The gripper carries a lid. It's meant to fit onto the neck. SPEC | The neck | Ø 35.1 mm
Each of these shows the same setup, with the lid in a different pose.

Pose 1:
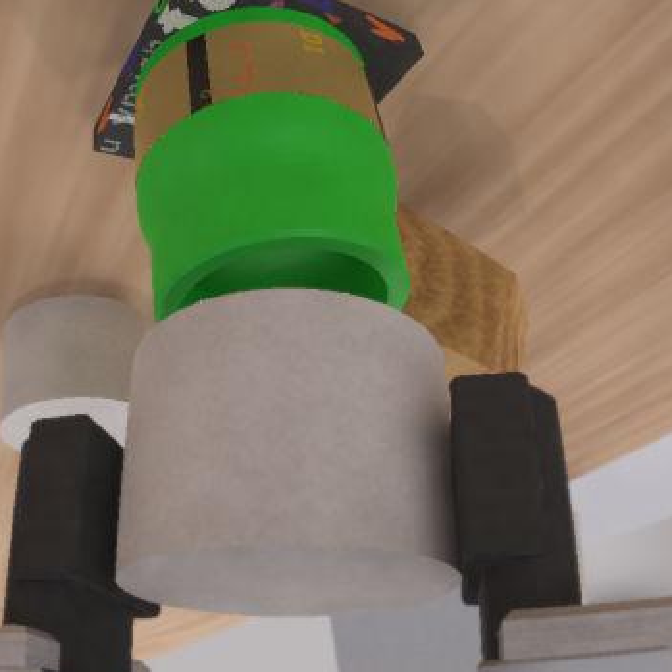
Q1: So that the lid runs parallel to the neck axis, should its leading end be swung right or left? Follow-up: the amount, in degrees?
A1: Left, 7°

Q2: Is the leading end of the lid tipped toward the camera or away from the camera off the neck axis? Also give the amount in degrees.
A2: Away, 3°

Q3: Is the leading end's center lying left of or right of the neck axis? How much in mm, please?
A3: Left, 0.6 mm

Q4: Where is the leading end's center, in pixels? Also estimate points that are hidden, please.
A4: (288, 374)

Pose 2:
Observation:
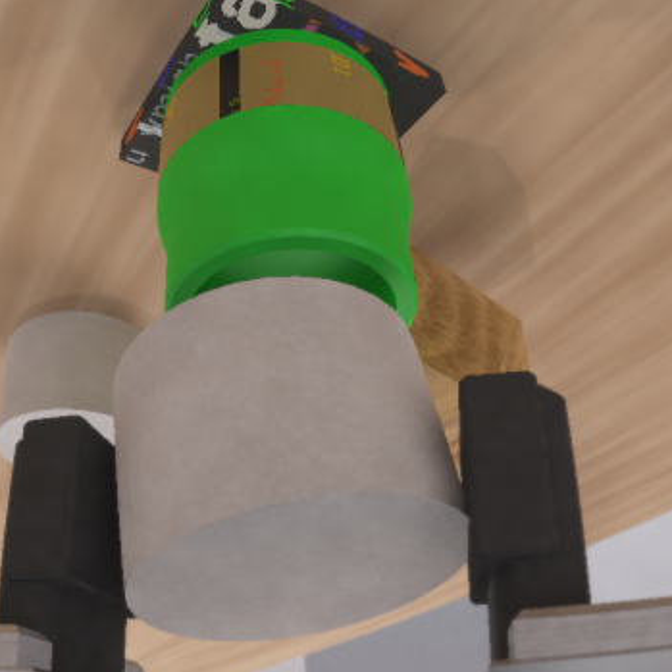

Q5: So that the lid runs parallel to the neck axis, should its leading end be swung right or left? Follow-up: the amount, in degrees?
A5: Right, 7°

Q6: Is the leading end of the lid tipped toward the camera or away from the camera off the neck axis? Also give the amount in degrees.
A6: Away, 6°

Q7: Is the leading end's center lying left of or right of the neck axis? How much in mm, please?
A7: Left, 4.0 mm

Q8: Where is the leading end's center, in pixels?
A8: (266, 385)
